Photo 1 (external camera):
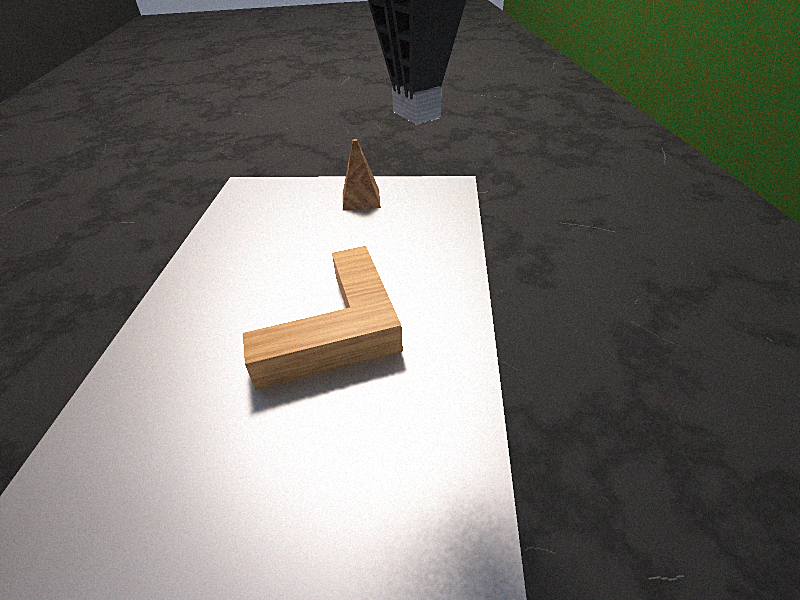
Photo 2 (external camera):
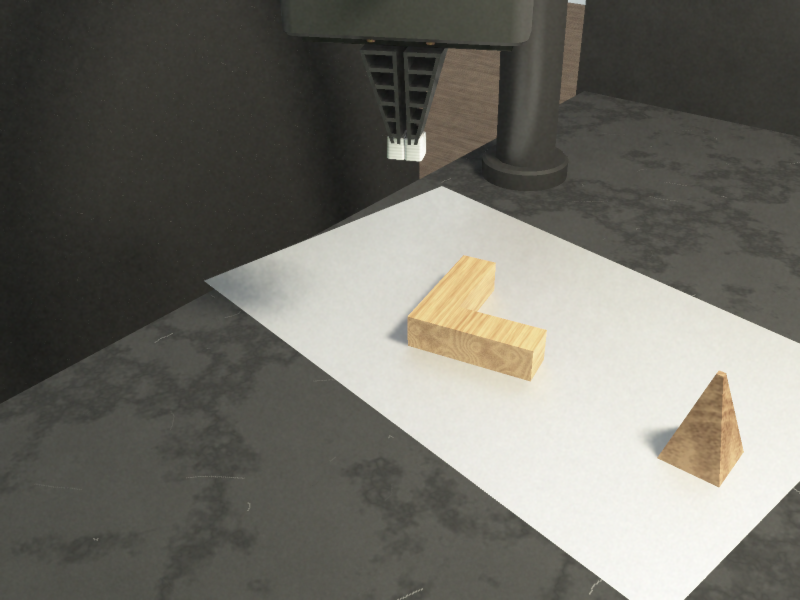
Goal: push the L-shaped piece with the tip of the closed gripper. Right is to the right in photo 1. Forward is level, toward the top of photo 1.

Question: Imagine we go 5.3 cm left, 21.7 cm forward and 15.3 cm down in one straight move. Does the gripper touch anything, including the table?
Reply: Yes.
